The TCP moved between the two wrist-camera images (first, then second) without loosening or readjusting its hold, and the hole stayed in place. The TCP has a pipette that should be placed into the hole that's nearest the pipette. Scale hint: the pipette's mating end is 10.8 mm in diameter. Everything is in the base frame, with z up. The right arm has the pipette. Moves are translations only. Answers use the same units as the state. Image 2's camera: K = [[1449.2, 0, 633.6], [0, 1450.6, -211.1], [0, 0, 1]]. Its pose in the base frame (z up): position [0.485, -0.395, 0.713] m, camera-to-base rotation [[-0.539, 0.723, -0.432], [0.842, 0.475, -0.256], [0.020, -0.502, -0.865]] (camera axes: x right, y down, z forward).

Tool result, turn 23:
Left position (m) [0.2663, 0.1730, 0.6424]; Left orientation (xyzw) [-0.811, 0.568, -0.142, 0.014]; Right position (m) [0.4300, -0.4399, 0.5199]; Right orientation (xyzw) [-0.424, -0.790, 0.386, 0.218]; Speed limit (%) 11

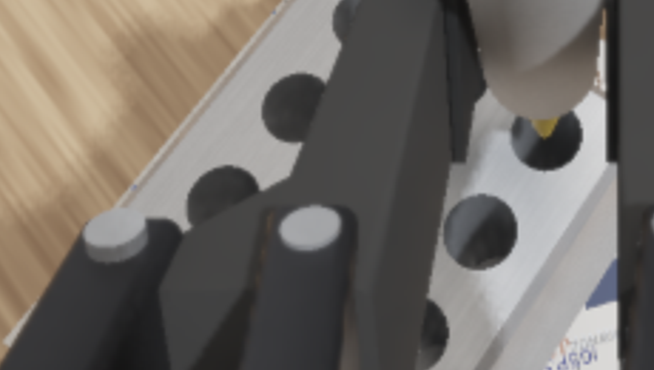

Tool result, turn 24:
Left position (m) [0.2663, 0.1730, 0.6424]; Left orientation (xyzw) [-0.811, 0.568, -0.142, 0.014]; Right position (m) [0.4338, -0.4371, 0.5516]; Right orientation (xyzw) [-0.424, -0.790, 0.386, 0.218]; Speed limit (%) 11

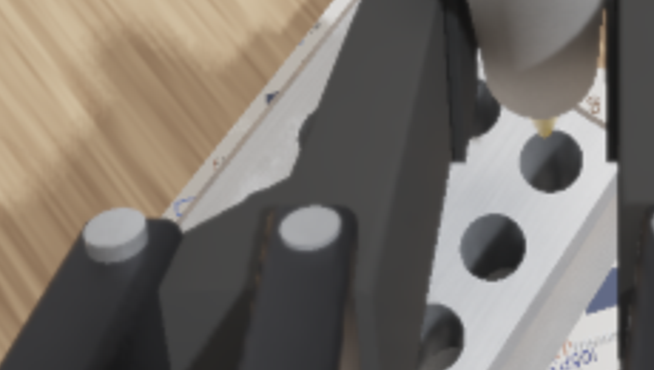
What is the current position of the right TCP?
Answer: [0.4338, -0.4371, 0.5516]
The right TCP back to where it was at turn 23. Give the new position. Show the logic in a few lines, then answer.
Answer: Now at [0.4338, -0.4371, 0.5516]
Move by [-0.0038, -0.0028, -0.0317]
x: 0.4338 - 0.0038 = 0.4300
y: -0.4371 - 0.0028 = -0.4399
z: 0.5516 - 0.0317 = 0.5199
So: [0.4300, -0.4399, 0.5199]
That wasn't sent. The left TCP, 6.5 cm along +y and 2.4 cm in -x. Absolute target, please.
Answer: [0.2423, 0.2380, 0.6424]
